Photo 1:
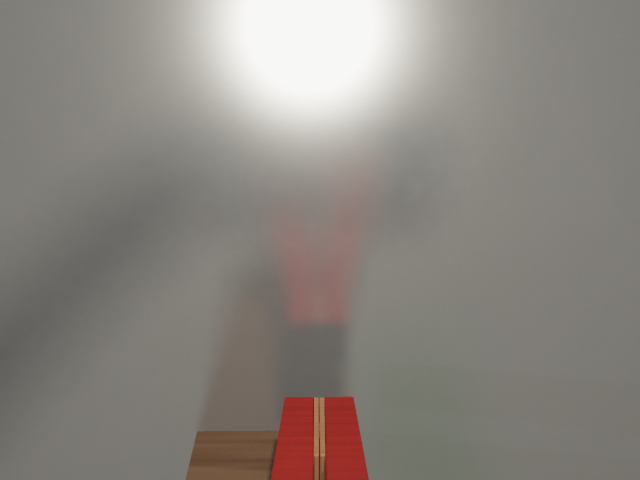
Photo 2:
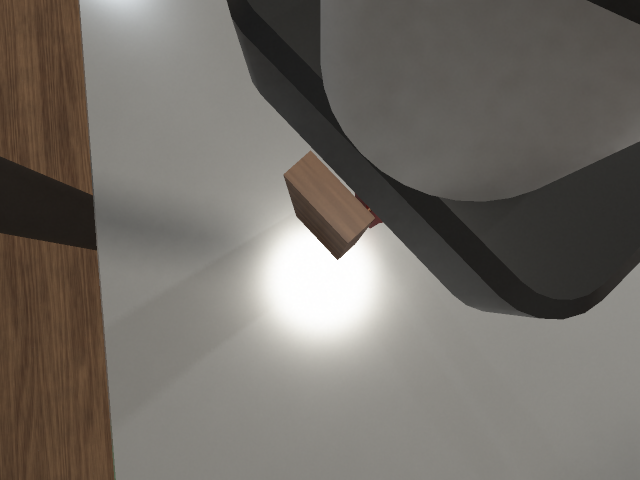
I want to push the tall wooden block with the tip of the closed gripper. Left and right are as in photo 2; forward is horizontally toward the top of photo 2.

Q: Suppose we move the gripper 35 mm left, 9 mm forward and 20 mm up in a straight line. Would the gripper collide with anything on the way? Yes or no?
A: Yes
